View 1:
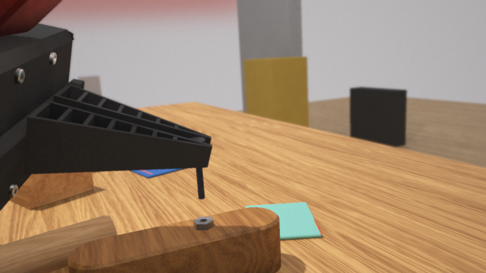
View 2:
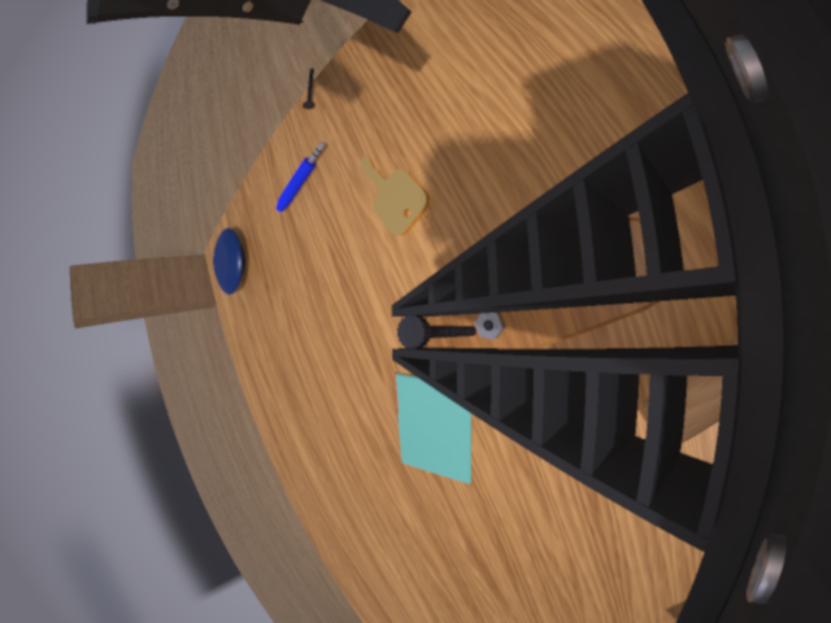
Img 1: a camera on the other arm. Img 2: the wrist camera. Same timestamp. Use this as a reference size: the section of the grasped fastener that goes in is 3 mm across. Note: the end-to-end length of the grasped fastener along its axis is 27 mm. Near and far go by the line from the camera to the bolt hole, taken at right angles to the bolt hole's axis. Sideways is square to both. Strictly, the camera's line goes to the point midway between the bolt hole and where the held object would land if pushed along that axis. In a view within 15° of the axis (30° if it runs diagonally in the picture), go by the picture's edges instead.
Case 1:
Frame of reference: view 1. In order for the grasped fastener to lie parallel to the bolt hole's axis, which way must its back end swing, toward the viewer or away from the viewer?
away

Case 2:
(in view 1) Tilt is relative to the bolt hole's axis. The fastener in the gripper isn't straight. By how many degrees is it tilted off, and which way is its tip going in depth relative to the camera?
9°, tip away from the camera
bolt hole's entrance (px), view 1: (203, 220)
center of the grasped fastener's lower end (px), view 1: (201, 198)
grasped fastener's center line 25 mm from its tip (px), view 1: (196, 145)
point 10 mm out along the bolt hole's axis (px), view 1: (201, 198)
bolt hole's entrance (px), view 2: (488, 325)
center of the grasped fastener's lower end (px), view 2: (472, 330)
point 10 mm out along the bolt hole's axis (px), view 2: (473, 331)
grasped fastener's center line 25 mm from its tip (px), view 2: (417, 332)
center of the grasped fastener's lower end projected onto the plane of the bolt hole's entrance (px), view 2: (488, 324)
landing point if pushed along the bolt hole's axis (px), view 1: (203, 220)

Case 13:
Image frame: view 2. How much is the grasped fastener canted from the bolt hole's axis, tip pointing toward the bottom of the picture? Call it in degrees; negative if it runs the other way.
9

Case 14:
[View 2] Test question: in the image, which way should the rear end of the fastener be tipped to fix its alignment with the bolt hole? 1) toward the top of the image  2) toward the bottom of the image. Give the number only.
2
